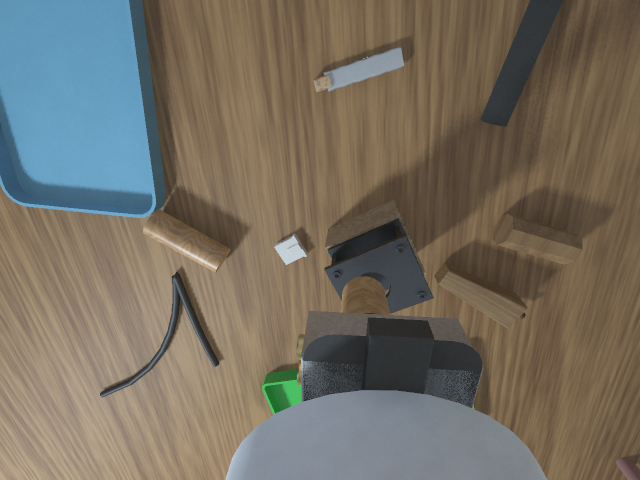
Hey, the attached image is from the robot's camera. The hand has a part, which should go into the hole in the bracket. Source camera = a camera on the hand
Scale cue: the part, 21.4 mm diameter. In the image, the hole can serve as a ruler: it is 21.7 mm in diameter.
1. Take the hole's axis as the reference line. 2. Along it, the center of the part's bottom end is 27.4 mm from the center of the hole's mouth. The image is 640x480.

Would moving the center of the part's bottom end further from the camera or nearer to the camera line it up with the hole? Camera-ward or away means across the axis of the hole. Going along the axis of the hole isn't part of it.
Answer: further
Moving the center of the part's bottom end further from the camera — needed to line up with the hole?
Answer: yes
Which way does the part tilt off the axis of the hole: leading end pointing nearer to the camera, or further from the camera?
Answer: further
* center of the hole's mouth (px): [371, 288]
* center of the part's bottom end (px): [363, 296]
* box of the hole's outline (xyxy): [353, 272, 390, 304]
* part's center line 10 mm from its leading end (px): [364, 306]
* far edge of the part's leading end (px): [365, 315]
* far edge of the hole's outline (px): [373, 304]
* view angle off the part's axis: 27°
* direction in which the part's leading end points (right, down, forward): [0.09, -0.30, 0.95]
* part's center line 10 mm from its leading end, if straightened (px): [364, 307]
